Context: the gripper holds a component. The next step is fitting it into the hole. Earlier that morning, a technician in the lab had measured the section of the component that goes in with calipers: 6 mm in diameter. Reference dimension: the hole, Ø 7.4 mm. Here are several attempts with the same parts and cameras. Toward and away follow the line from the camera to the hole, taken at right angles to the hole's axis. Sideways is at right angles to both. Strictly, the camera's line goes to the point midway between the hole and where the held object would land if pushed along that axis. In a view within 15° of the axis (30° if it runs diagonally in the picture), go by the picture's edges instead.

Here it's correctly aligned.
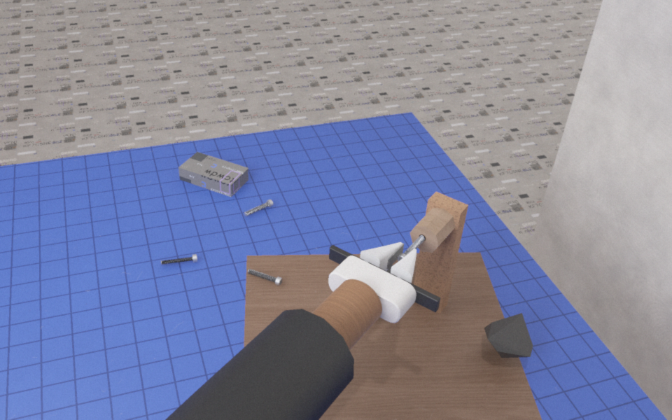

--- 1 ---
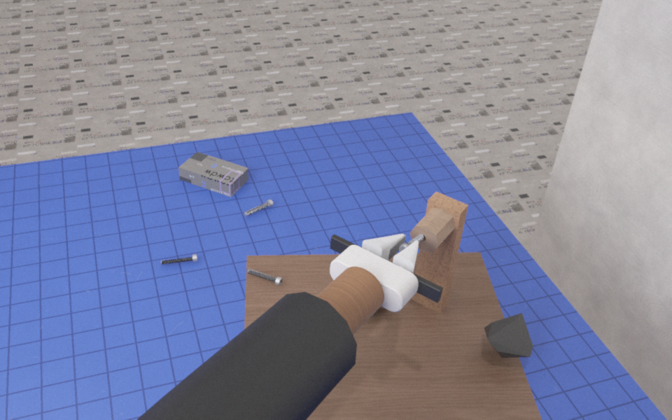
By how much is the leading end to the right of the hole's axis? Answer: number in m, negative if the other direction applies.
-0.0014
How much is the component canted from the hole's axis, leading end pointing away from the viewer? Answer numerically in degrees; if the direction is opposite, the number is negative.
15
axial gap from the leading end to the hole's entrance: 0.0009 m

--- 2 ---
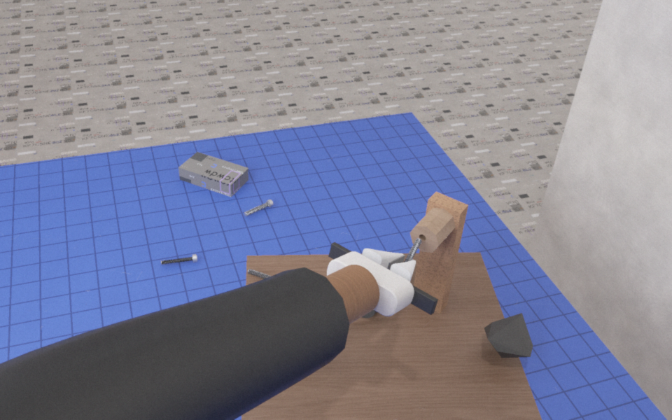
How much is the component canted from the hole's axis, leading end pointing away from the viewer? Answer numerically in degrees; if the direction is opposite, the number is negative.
-16
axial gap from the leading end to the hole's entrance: 0.0070 m

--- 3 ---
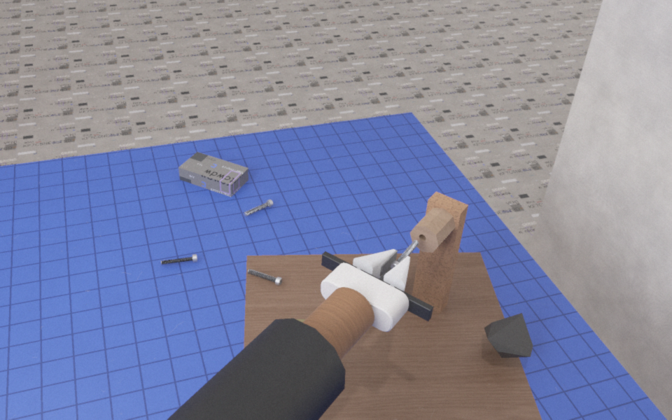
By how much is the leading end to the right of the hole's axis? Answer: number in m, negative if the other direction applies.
-0.0012
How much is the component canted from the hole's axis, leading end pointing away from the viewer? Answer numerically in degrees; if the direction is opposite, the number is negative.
-4
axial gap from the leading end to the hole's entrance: 0.0106 m

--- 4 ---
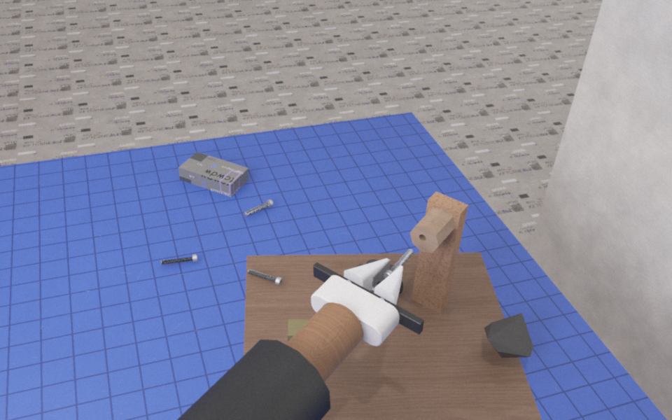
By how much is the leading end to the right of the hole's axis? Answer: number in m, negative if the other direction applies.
0.0010
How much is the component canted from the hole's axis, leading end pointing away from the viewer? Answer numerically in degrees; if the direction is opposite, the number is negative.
-5
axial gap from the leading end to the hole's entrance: 0.0252 m

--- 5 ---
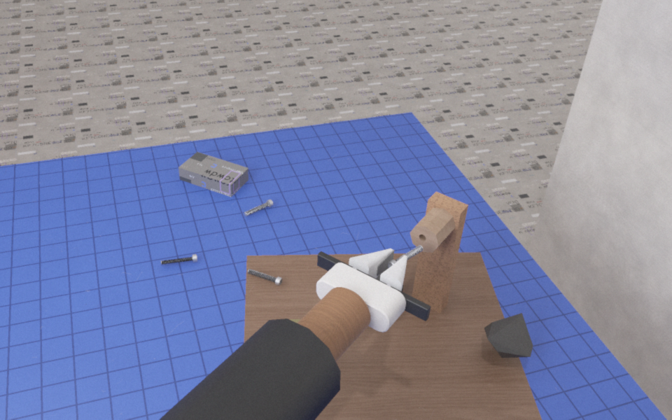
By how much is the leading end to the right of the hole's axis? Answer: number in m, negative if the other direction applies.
0.0055
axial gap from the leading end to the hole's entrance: 0.0197 m

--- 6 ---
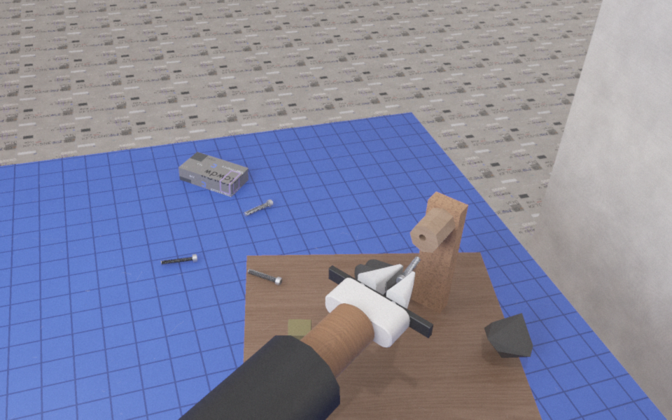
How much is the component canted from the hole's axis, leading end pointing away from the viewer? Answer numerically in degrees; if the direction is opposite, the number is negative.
5
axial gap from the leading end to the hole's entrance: 0.0069 m
